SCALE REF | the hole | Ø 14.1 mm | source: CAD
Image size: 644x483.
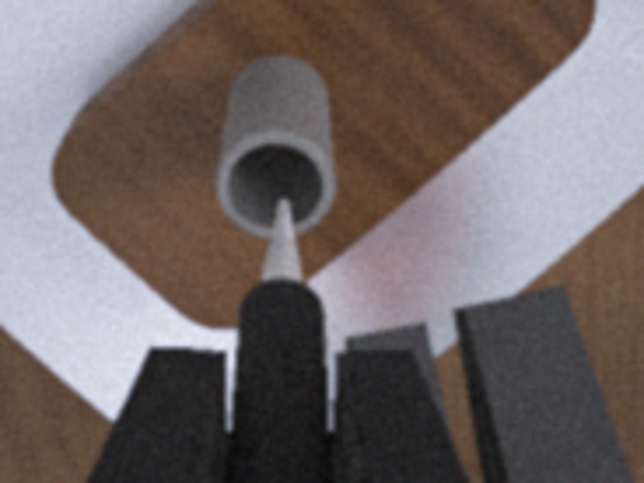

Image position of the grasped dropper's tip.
[283, 203]
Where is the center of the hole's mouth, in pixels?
[275, 186]
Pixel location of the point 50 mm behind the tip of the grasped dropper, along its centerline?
[280, 398]
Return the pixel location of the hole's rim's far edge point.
[274, 228]
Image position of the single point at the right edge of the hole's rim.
[323, 187]
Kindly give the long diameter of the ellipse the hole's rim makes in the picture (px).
96 px
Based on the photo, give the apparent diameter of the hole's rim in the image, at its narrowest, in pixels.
85 px
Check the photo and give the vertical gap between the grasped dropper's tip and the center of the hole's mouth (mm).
1 mm
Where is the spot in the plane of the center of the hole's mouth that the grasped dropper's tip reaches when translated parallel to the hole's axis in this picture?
[283, 200]
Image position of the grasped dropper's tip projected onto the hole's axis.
[275, 189]
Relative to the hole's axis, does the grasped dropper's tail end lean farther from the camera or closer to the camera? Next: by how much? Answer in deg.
Farther, 0.1 deg
